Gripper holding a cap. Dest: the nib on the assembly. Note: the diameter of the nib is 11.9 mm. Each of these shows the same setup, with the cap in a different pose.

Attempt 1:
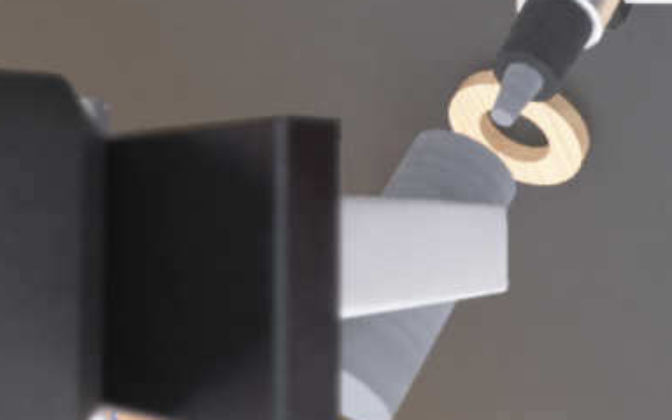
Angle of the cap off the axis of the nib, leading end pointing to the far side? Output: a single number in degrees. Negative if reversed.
-3
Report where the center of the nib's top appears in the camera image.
(501, 117)
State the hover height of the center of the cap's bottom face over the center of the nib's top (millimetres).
14

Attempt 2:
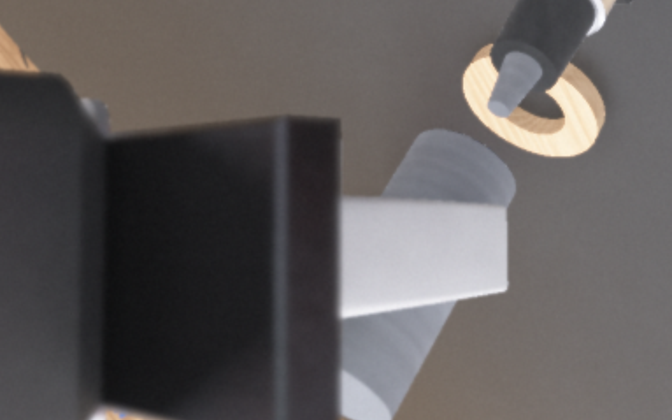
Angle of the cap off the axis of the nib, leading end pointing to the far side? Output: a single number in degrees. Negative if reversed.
0
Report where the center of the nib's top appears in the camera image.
(498, 109)
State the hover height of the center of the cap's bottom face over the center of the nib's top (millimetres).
11

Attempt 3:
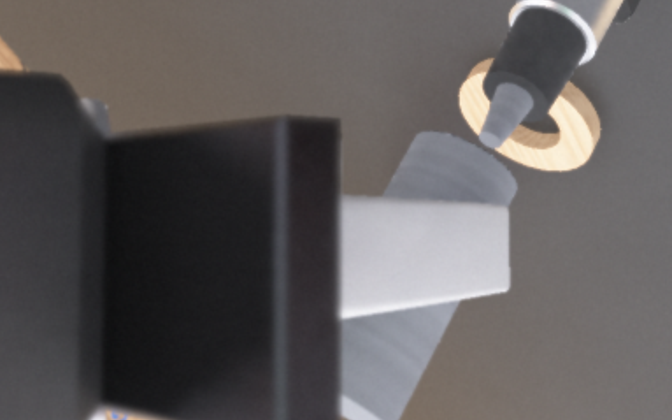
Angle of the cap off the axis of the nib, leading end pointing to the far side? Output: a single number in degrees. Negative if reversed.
-9
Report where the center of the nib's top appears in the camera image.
(490, 140)
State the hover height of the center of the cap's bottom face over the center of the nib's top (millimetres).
9
